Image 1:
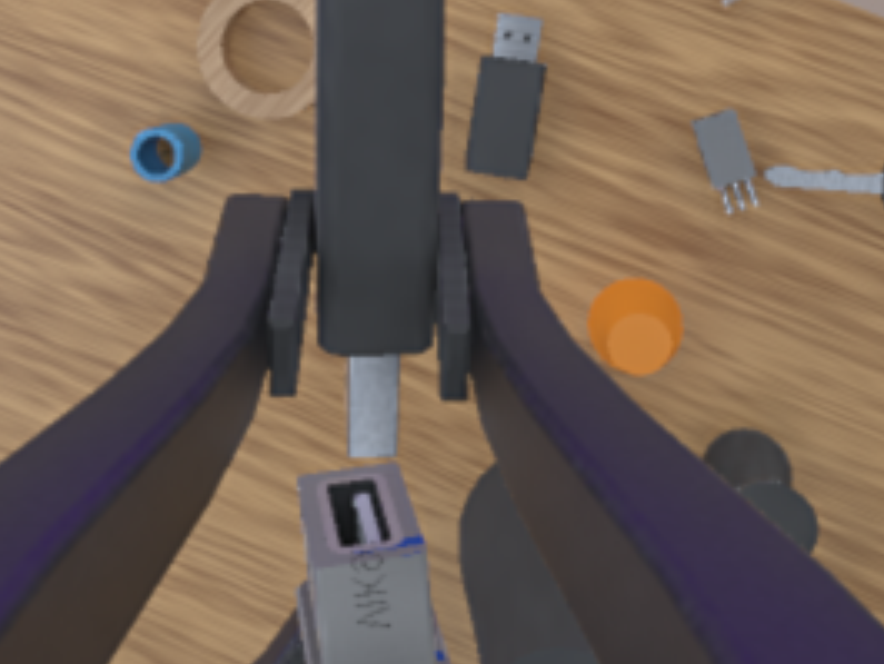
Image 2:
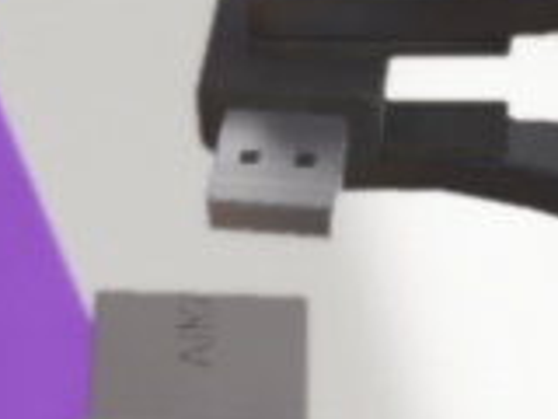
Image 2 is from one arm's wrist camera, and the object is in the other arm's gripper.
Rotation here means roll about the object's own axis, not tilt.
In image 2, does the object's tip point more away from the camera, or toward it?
Toward

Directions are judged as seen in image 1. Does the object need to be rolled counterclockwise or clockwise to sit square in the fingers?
Clockwise

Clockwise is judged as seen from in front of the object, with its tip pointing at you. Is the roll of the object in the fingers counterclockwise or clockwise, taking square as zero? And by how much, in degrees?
Clockwise, 4.1°
